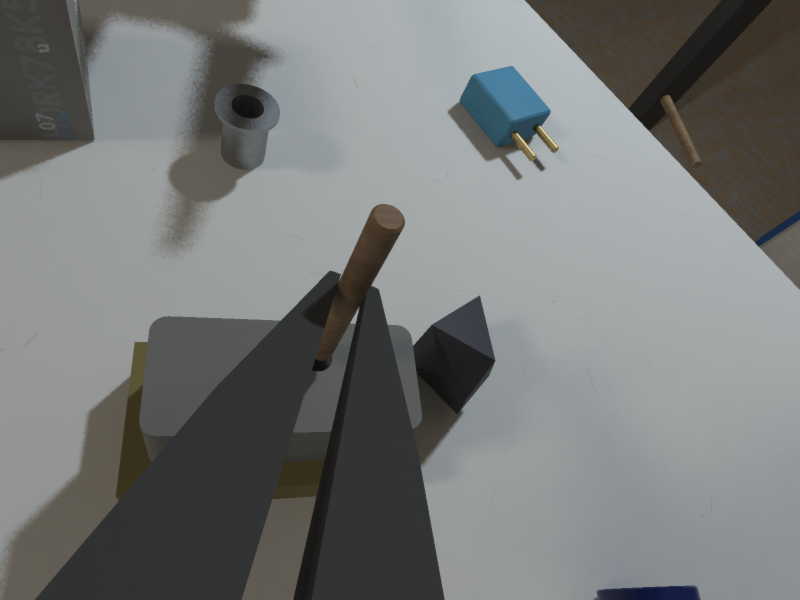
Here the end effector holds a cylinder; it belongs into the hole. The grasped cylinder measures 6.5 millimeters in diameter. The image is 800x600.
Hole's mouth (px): (317, 357)
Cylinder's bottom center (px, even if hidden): (321, 350)
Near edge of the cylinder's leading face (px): (317, 358)
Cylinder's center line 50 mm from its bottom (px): (371, 250)
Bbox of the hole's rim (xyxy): [302, 343, 332, 371]
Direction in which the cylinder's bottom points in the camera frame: [-0.32, 0.46, 0.83]
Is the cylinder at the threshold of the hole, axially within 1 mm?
No
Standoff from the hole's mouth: 5 mm
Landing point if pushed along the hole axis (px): (317, 358)
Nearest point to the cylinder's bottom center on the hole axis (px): (321, 349)
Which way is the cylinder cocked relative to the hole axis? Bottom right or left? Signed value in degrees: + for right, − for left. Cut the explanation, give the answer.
-1
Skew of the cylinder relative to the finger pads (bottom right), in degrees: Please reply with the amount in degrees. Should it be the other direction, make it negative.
0
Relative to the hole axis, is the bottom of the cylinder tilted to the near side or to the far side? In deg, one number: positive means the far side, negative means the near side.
0
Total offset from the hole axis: 0 mm
